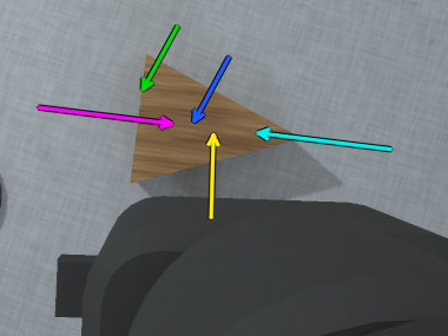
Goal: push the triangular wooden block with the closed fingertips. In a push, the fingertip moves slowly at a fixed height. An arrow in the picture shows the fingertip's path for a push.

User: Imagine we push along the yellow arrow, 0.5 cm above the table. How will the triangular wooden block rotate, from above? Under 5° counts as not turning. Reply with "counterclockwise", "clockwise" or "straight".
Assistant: counterclockwise

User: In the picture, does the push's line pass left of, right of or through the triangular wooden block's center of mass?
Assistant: Right of it

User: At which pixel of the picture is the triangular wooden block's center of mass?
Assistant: (191, 125)

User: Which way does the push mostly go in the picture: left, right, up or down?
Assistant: up

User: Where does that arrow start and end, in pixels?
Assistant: From (211, 217) to (213, 135)
